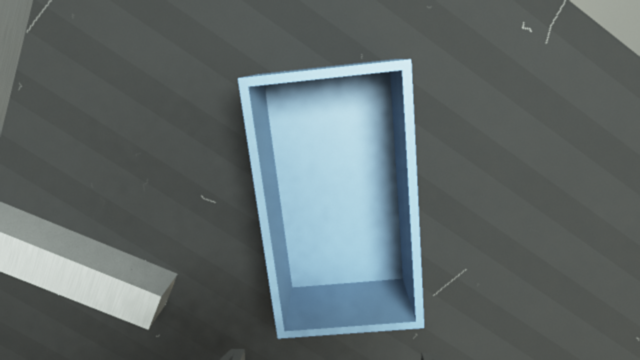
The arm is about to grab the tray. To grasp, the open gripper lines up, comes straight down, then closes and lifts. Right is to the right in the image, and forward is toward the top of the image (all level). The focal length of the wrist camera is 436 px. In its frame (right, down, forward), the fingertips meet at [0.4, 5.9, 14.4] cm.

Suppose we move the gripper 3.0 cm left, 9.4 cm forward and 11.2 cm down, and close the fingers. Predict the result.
A finger hits the tray on the way in.
